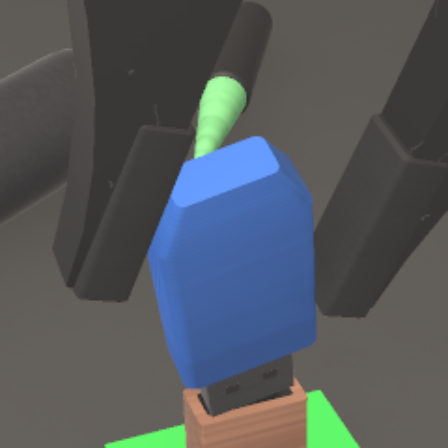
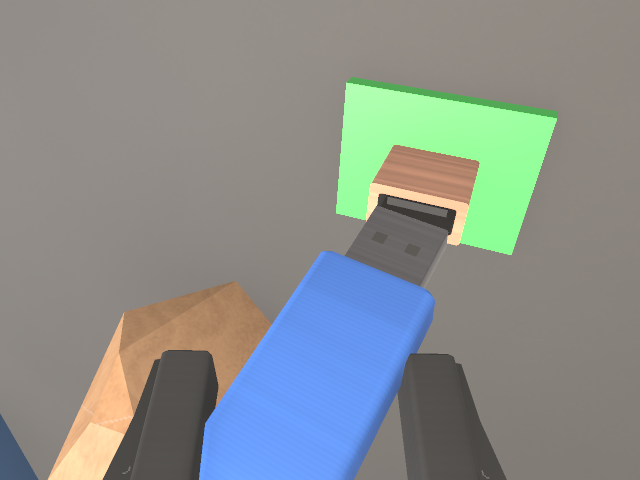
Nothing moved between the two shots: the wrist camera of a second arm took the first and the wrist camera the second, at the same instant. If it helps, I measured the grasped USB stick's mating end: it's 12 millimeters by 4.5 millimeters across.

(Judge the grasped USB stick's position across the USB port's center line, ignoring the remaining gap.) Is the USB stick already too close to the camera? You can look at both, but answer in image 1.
Yes

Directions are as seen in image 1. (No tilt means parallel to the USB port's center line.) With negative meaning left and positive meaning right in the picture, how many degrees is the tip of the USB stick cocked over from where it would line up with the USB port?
3°

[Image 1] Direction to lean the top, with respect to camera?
Away from the camera.
